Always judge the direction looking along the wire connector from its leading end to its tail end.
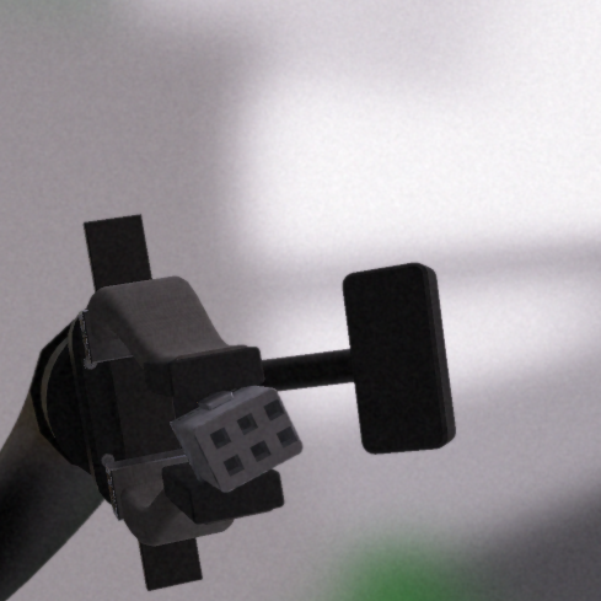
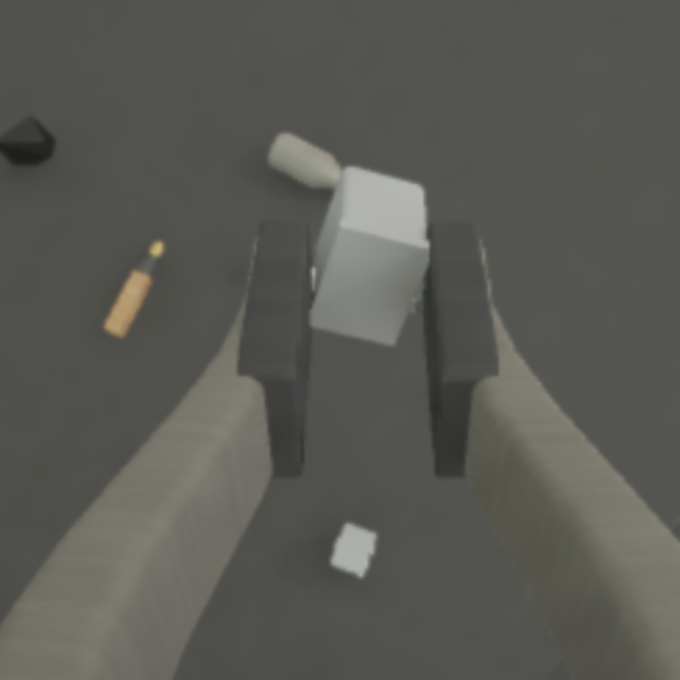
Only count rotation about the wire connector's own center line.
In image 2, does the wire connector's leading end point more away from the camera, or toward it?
away

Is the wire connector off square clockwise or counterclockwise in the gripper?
counterclockwise

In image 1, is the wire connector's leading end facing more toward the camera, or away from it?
toward
